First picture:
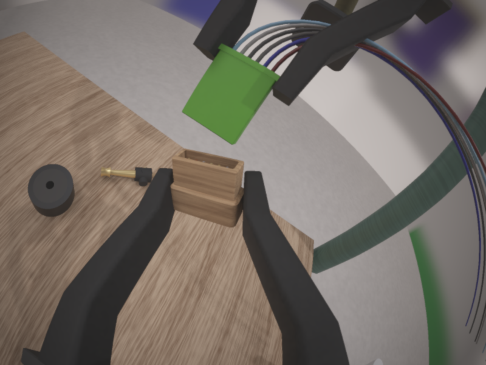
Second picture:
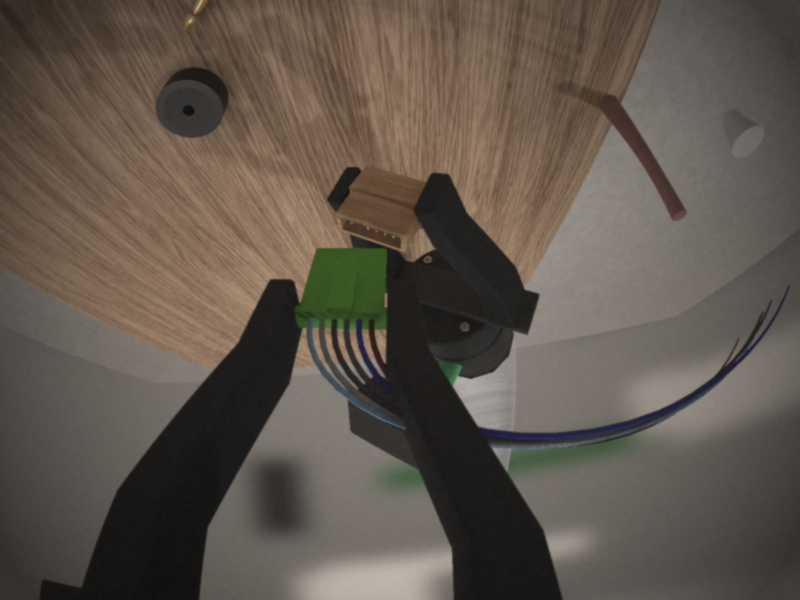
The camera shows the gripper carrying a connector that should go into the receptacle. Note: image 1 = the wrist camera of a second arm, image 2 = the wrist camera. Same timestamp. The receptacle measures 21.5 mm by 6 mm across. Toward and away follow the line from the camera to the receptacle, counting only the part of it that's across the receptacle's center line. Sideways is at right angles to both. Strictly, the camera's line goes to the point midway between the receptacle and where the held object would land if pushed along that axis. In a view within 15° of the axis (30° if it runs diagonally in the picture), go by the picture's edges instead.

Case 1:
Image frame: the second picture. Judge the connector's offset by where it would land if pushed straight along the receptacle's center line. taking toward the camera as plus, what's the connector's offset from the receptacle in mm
+1.1 mm
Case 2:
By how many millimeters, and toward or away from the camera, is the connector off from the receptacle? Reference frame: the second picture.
1.1 mm toward the camera.
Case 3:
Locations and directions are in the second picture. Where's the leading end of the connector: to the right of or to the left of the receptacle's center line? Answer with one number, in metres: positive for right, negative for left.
-0.0013
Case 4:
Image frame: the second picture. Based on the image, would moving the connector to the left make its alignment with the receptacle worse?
Yes
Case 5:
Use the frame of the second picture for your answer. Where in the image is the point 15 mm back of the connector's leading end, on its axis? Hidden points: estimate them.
[345, 288]
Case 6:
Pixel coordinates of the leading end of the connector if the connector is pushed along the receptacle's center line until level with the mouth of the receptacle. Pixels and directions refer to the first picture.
[207, 156]
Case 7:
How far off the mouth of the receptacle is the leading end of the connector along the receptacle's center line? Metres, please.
0.0108 m
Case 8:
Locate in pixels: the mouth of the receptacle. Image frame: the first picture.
[207, 158]
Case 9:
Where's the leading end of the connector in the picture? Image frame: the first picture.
[208, 127]
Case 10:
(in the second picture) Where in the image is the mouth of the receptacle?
[370, 233]
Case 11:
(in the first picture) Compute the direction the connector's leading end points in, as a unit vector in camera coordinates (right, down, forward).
[-0.54, 0.79, 0.30]
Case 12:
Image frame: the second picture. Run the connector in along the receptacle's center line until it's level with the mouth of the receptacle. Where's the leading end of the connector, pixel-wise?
[367, 229]
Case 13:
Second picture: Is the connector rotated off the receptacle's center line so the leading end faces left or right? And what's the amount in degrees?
Left, 13 degrees
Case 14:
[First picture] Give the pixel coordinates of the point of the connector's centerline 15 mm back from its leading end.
[232, 89]
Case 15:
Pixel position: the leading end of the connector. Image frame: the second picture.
[351, 255]
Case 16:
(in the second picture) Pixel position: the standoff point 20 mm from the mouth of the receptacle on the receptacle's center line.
[339, 282]
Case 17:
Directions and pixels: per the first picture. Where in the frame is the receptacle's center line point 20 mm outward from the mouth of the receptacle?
[209, 102]
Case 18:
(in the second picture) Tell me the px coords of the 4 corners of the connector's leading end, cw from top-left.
[316, 247], [386, 247], [386, 262], [318, 262]
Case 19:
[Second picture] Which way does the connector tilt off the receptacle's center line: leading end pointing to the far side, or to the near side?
Far side
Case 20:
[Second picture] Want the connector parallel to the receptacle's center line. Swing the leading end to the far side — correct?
No
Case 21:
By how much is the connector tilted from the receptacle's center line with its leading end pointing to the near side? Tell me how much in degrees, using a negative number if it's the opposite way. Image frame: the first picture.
8
